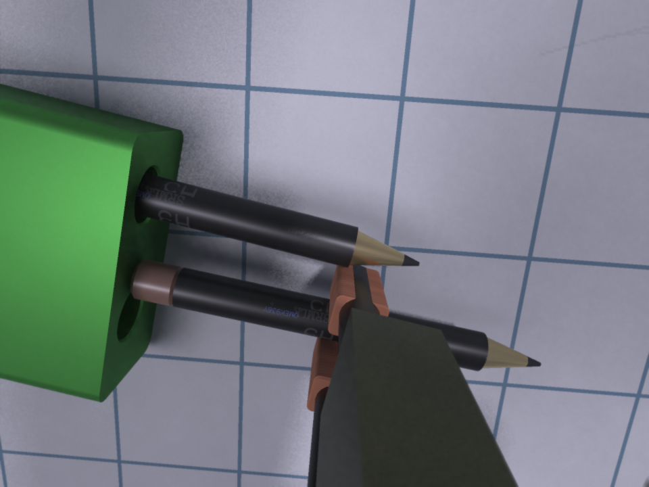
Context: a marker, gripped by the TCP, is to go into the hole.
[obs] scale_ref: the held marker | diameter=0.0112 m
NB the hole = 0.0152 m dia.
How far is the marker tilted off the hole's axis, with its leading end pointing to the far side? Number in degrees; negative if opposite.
-1

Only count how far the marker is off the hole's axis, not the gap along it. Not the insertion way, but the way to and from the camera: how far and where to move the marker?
5.2 mm farther from the camera

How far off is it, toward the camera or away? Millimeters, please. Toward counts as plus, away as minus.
+5.2 mm

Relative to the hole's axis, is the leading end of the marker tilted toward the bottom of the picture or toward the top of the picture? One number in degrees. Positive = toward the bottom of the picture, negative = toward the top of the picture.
2
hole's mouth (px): [131, 313]
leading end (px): [137, 278]
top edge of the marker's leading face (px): [142, 262]
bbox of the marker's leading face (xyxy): [130, 261, 144, 294]
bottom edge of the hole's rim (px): [122, 340]
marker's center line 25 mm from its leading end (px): [226, 297]
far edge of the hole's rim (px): [139, 314]
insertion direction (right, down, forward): [-0.97, -0.25, -0.03]
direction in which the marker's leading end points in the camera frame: [-0.97, -0.22, -0.05]
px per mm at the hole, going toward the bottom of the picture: 3.6
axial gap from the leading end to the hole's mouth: 0.3 mm
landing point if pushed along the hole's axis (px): [136, 277]
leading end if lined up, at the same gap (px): [132, 314]
